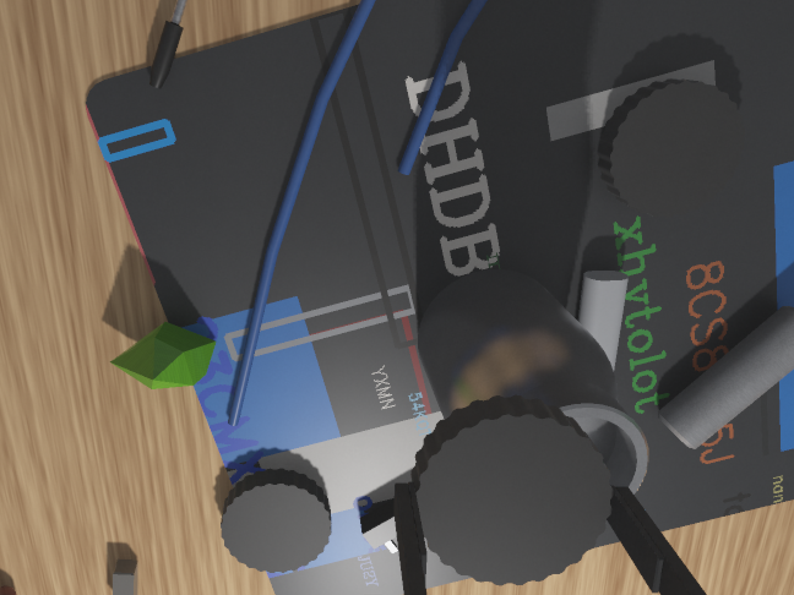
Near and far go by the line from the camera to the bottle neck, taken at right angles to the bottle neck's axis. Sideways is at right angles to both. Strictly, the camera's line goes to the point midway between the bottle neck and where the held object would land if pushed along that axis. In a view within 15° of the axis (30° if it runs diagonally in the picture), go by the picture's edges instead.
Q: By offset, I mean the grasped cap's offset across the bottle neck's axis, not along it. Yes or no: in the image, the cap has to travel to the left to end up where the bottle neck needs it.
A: No

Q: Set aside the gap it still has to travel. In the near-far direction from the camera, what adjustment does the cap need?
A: Move it farther from the camera.

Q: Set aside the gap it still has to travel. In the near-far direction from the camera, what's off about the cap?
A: It's too near the camera.

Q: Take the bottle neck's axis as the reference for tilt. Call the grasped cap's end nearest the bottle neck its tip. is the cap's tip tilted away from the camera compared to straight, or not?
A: yes

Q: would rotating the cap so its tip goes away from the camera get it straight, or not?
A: no

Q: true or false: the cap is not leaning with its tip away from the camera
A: false
